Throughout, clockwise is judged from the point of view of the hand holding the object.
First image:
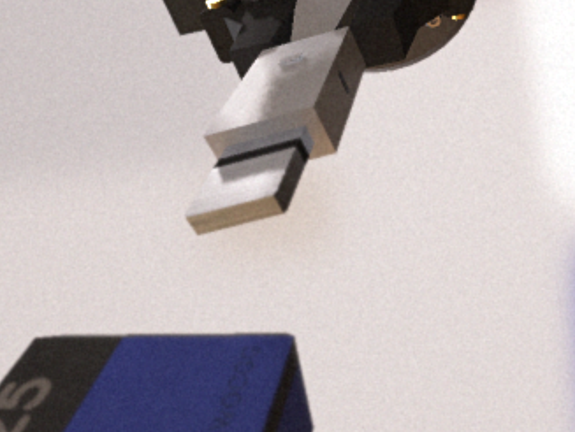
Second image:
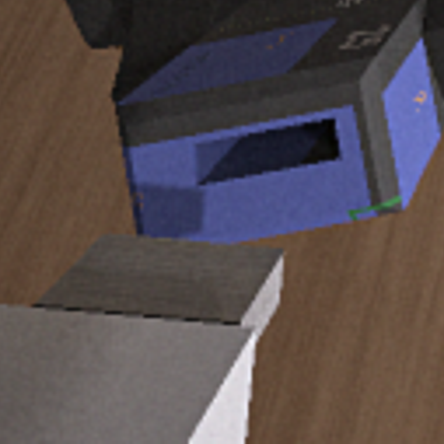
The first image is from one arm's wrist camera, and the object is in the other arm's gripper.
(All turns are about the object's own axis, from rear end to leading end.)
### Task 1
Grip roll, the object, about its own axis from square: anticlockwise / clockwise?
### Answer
Clockwise
